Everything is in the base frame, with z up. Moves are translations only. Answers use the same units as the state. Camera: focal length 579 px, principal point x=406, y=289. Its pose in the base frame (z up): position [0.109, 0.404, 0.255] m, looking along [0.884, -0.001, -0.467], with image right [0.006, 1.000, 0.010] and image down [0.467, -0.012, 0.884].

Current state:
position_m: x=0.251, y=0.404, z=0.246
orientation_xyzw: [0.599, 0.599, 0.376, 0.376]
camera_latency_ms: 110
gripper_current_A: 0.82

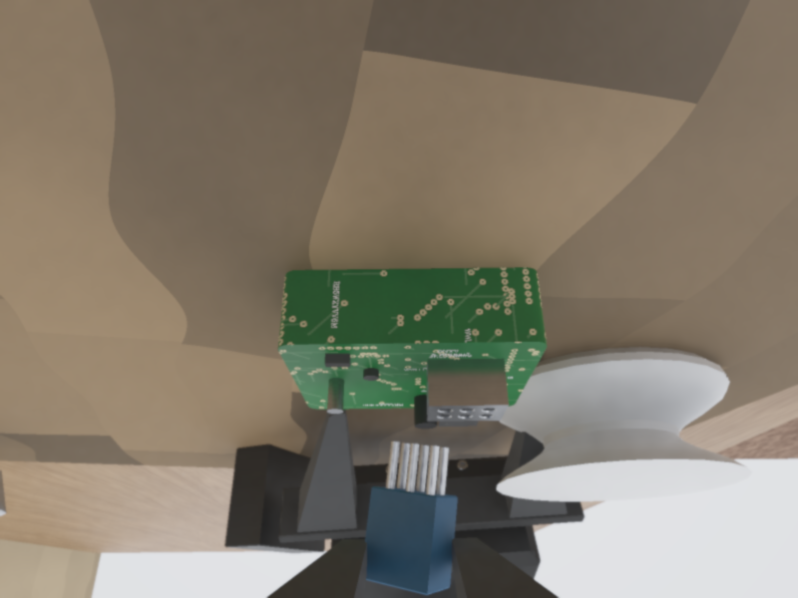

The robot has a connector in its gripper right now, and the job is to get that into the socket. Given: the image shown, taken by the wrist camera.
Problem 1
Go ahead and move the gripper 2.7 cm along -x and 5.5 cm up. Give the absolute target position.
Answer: x=0.224, y=0.404, z=0.301

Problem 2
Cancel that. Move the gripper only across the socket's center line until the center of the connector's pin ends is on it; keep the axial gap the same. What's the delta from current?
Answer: x=0.000, y=0.011, z=0.000

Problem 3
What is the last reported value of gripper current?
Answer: 0.82 A
